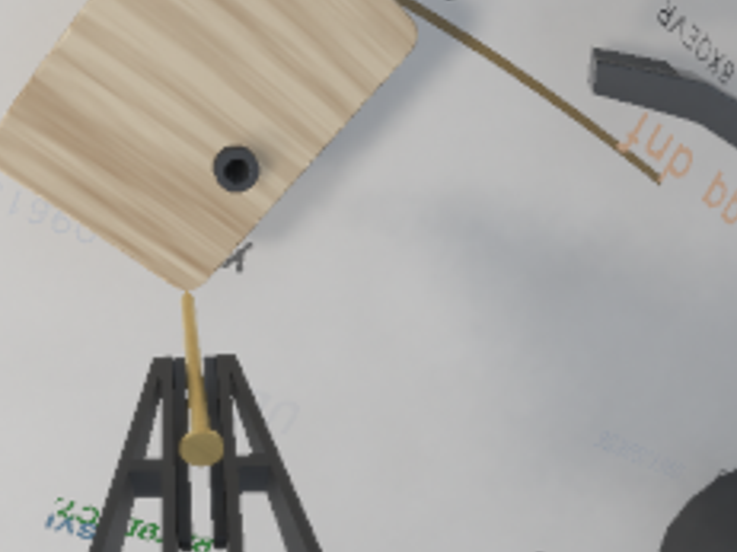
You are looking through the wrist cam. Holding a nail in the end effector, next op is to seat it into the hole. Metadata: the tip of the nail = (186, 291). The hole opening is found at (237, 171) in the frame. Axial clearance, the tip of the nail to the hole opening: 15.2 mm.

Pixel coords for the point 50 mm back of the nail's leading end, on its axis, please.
(200, 434)
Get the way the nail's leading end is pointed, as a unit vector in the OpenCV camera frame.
[-0.05, -0.49, 0.87]
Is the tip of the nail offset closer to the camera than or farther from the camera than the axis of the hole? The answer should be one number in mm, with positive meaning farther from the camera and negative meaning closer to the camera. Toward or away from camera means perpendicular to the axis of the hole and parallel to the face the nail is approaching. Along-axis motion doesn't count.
+17
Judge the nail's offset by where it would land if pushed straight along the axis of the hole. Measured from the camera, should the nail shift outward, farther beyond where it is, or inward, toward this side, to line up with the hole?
Inward
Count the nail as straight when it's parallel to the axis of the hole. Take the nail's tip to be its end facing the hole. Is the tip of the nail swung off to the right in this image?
Yes.
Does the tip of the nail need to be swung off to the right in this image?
No.
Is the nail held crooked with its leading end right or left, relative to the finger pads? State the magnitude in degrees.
left, 2 degrees
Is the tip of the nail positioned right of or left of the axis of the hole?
left
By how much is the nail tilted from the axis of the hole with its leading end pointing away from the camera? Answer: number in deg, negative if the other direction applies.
+3
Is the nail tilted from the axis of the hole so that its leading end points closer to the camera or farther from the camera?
farther
